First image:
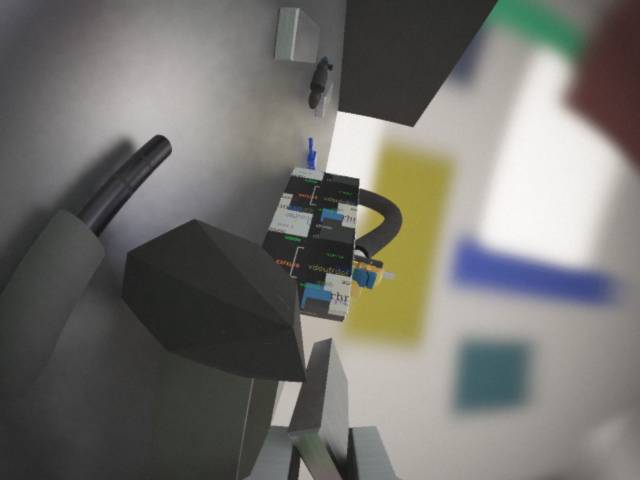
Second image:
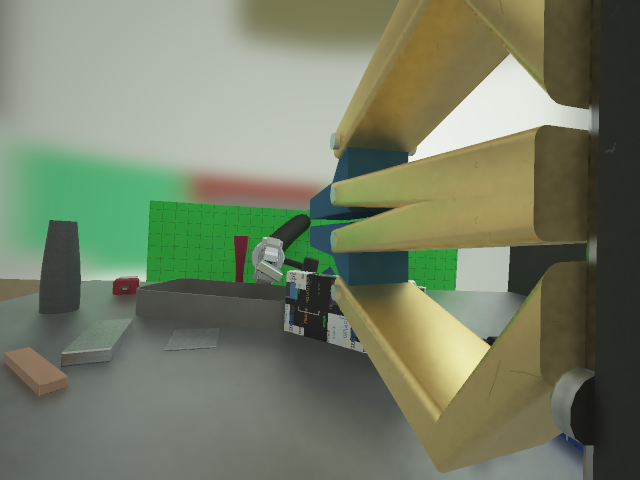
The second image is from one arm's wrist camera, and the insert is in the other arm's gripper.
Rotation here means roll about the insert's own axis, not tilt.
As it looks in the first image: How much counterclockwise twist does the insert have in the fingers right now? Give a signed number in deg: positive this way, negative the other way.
+19

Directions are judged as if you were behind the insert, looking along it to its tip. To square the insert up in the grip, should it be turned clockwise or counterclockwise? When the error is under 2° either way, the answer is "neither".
clockwise

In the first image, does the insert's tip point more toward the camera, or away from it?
away
